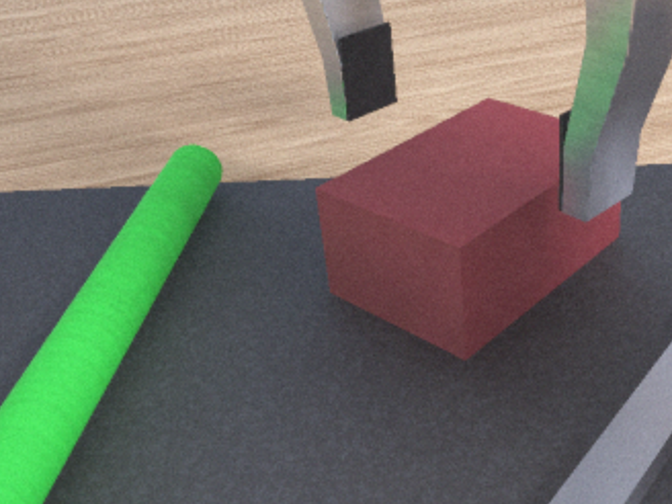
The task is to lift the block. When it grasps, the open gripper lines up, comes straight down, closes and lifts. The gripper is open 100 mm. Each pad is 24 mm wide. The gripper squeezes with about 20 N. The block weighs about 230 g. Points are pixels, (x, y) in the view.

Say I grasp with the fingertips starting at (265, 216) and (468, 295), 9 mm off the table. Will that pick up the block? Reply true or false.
false
